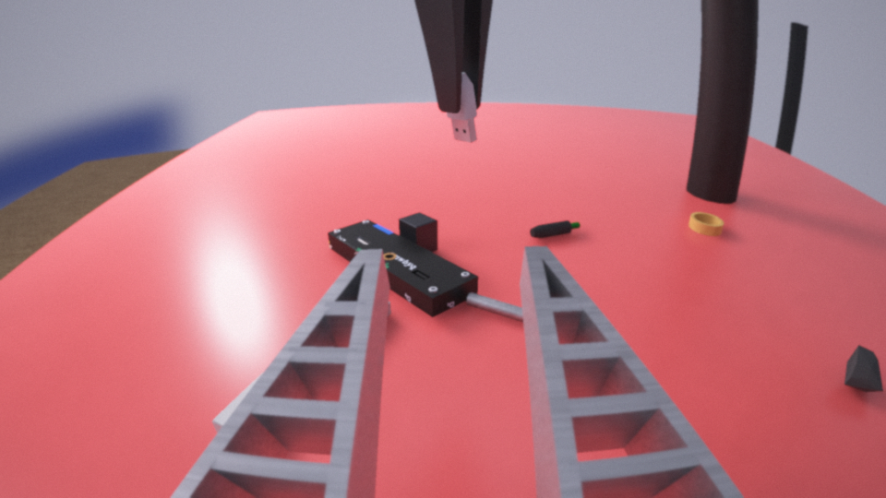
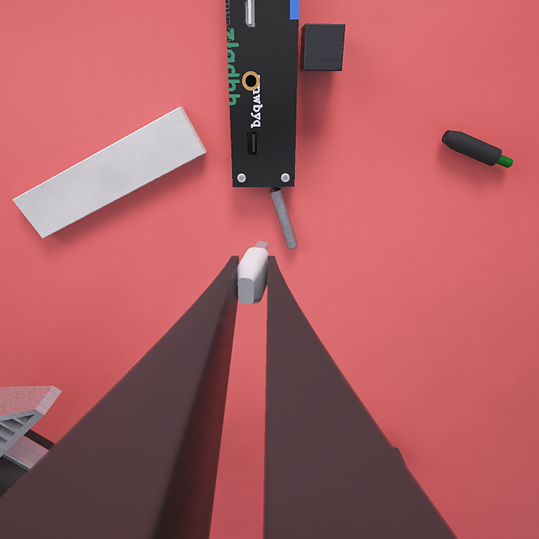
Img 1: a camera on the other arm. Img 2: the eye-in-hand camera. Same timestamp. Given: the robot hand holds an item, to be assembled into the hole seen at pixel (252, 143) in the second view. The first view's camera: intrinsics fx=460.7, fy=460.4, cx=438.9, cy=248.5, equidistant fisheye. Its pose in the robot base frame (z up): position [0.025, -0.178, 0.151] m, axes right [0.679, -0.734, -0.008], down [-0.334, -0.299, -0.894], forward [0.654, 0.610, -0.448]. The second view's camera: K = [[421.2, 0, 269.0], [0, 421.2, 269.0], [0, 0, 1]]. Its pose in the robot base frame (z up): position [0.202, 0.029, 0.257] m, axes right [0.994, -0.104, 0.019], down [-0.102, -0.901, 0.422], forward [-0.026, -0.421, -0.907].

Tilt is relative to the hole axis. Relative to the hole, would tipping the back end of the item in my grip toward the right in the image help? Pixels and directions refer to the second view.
Yes

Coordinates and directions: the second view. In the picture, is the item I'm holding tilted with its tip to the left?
No

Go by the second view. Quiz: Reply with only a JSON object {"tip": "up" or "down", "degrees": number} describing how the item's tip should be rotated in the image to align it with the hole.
{"tip": "up", "degrees": 2}

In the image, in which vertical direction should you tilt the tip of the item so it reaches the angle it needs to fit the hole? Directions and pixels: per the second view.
Up

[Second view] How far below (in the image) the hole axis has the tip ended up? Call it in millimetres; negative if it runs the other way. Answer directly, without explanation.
+31.4

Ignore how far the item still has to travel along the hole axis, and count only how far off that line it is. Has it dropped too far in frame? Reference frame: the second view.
Yes

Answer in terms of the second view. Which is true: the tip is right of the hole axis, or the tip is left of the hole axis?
right

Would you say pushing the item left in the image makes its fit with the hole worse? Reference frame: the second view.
No

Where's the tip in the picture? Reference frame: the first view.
(465, 140)

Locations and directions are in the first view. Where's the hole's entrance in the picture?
(420, 274)

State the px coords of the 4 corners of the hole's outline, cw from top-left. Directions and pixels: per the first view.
(410, 272), (417, 269), (430, 277), (423, 280)

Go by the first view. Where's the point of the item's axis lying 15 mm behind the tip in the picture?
(461, 110)

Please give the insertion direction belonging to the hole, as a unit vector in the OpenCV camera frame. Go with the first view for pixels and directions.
[0.01, 0.89, 0.45]

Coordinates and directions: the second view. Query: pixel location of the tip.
(263, 255)

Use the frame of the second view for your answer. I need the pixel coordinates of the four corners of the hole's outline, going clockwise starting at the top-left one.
(247, 131), (256, 131), (256, 155), (247, 155)

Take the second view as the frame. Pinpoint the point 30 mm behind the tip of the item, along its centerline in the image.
(247, 286)

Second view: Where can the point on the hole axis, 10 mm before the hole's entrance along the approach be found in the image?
(251, 146)

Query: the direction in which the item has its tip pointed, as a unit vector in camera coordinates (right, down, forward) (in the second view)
[0.16, -0.39, 0.91]

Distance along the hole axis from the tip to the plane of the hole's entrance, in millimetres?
86.4 mm

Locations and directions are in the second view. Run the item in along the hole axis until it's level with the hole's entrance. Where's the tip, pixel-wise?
(262, 198)

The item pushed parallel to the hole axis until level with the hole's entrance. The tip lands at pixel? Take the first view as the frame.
(463, 291)
